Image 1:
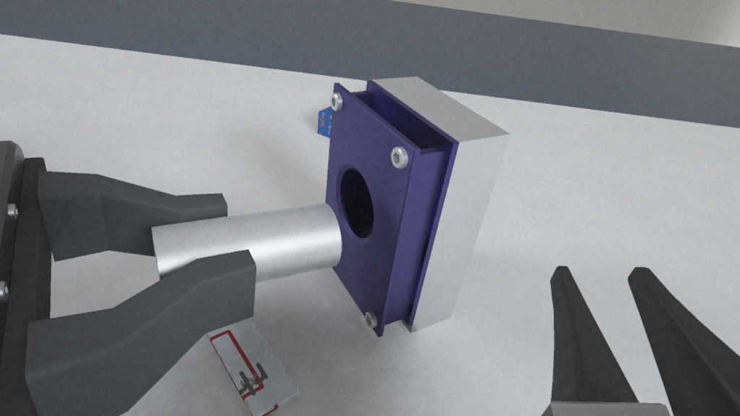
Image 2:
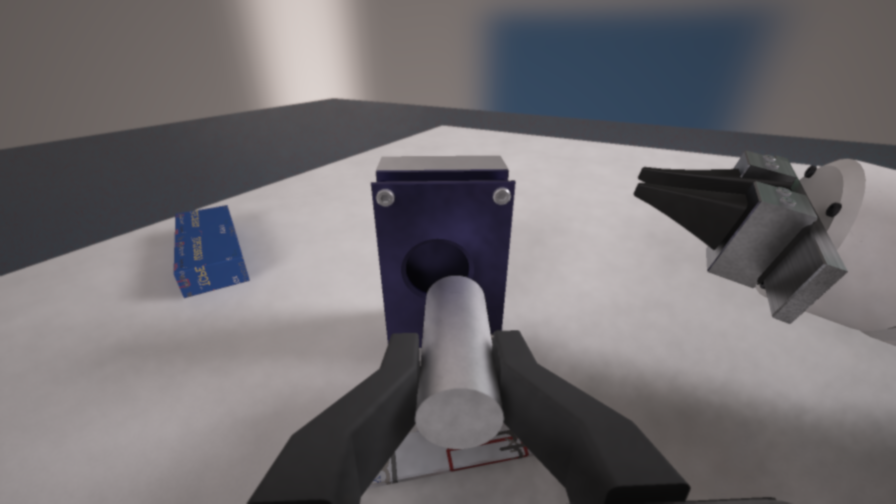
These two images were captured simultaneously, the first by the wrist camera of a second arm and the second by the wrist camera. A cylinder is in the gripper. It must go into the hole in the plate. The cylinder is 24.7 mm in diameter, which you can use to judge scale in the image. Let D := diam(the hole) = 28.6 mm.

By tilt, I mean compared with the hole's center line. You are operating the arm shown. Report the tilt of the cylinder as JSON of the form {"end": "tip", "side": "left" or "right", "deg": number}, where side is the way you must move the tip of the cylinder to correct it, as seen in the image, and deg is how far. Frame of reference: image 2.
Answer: {"end": "tip", "side": "left", "deg": 2}
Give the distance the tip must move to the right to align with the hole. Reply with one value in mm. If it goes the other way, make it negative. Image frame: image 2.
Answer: -6.9
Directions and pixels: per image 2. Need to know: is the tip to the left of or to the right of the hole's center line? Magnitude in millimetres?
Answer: right, 6.9 mm
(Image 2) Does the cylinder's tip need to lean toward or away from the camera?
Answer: It needs to lean toward the camera.
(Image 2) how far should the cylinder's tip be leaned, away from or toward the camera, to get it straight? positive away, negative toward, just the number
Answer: -3°
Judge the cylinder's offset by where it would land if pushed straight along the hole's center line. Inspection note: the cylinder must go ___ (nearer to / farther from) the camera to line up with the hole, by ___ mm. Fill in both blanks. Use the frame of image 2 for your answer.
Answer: Nearer to, 6.6 mm
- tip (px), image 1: (327, 234)
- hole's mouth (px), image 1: (353, 204)
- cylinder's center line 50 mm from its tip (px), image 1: (188, 259)
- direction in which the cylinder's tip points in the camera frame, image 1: [0.88, -0.13, 0.46]
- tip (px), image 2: (455, 301)
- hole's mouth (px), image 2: (437, 271)
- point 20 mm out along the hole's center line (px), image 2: (438, 297)
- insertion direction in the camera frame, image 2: [-0.04, -0.49, 0.87]
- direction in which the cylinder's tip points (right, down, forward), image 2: [-0.01, -0.46, 0.89]
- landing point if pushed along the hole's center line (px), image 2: (453, 282)
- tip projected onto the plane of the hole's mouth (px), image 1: (360, 226)
